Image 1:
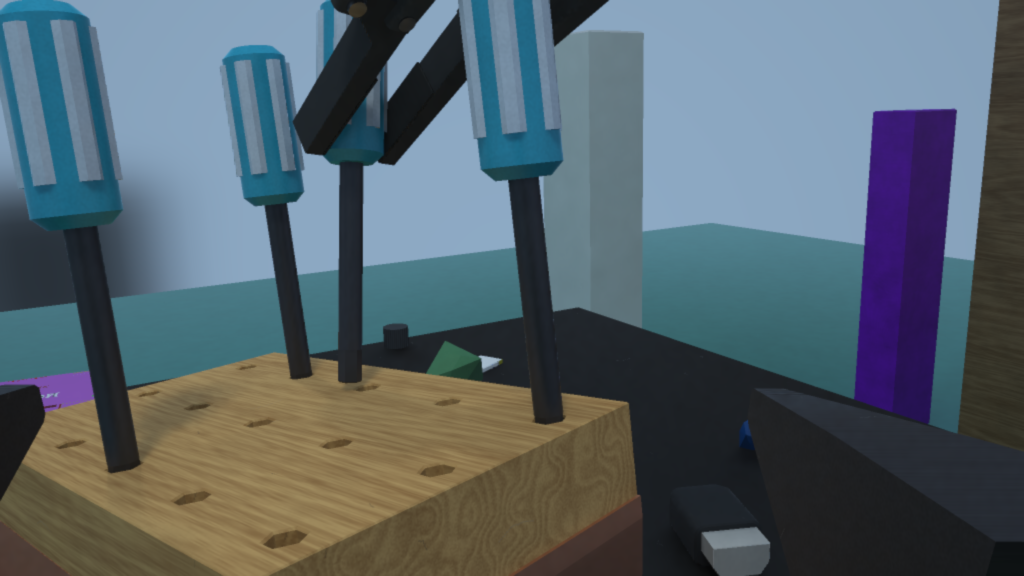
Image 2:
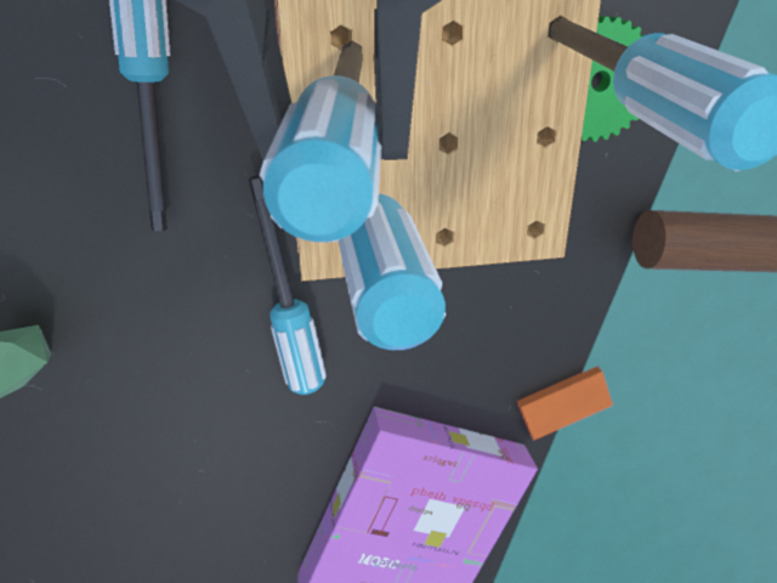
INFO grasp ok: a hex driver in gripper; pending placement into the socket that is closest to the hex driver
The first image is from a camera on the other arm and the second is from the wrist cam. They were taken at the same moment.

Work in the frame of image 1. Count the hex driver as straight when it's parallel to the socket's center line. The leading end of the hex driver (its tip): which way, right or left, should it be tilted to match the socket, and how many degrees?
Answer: Right, 8°
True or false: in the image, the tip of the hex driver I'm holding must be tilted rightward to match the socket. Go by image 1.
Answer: True
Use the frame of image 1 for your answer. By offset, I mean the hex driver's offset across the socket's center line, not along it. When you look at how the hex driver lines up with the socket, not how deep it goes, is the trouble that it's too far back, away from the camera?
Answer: Yes
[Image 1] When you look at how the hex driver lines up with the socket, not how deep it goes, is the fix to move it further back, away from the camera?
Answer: No
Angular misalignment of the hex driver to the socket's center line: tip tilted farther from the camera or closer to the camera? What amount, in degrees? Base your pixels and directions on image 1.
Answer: 6° closer
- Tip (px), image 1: (349, 382)
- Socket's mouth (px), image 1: (366, 387)
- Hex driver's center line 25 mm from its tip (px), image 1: (350, 299)
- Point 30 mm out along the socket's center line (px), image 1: (353, 290)
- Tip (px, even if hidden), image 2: (352, 51)
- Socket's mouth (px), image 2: (341, 38)
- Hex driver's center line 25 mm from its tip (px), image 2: (348, 71)
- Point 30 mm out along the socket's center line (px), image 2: (353, 59)
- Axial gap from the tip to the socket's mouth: 2 mm
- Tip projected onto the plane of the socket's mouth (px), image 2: (352, 50)
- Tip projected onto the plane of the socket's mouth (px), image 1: (350, 388)
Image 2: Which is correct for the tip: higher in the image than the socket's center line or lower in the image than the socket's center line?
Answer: Lower
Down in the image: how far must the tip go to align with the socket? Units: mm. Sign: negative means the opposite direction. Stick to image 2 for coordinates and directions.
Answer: -4
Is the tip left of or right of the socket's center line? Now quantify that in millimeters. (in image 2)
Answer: 3 mm right
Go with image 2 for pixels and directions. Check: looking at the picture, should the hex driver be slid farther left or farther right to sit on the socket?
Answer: Farther left
